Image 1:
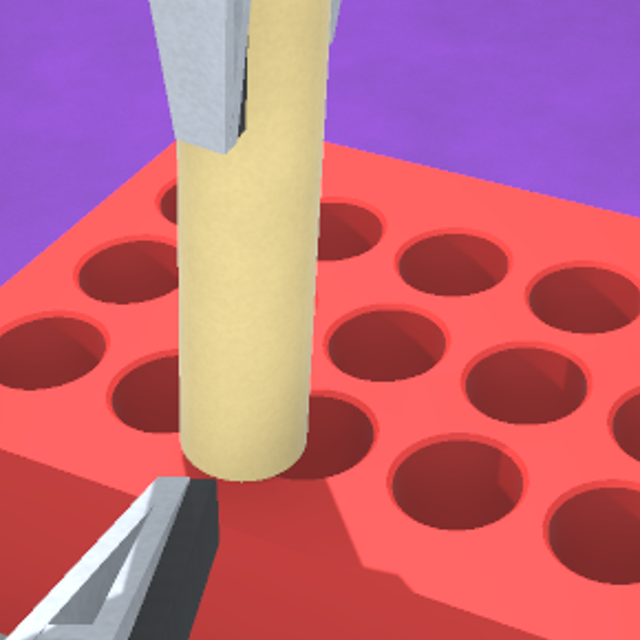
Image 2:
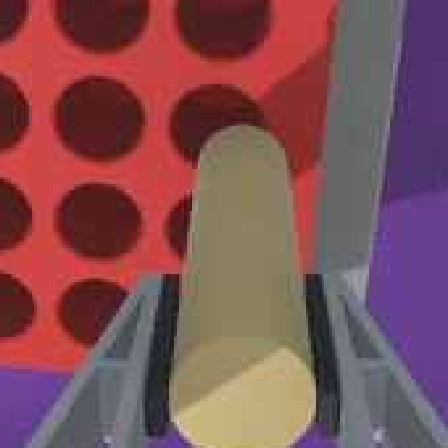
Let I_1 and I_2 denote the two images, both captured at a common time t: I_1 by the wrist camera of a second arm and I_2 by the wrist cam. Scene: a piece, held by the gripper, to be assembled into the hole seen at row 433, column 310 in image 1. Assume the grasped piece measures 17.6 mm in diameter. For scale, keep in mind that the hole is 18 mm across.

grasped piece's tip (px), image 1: [243, 435]
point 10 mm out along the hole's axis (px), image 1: [305, 378]
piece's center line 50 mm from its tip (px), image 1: [250, 141]
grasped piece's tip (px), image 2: [242, 167]
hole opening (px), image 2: [216, 129]
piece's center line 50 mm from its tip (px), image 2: [242, 274]
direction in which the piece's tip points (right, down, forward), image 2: [0.00, -0.28, 0.96]
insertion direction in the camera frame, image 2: [0.02, -0.40, 0.91]
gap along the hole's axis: 1.3 mm
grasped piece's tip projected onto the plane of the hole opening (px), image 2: [242, 165]
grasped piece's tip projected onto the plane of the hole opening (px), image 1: [244, 442]

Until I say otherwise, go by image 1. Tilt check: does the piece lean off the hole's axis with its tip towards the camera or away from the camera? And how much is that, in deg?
away, 5°

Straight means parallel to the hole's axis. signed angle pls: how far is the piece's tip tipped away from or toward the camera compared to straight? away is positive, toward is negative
+5°

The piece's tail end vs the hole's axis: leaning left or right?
right

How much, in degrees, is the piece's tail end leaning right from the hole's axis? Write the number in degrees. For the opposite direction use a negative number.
6
